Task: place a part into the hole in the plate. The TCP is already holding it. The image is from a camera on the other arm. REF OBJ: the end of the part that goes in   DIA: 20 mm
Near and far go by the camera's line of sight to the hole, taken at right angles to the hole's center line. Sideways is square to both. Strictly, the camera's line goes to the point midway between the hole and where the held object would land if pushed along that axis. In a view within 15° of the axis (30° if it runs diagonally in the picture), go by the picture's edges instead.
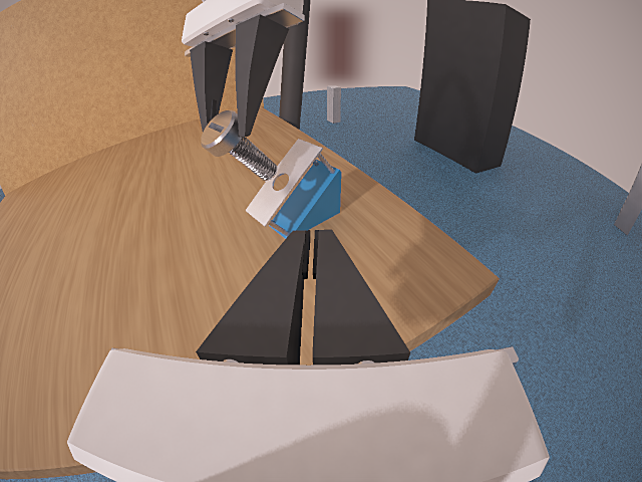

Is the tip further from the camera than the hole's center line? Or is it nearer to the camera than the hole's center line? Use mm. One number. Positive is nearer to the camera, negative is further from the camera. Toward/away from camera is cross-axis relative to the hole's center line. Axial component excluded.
0
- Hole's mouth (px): [280, 181]
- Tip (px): [269, 172]
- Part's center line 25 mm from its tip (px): [253, 158]
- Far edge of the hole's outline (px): [275, 177]
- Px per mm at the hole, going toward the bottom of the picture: 1.0
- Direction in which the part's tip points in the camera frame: [0.46, 0.34, 0.82]
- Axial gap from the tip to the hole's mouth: 18 mm
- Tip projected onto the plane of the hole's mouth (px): [280, 181]
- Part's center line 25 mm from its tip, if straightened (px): [253, 158]
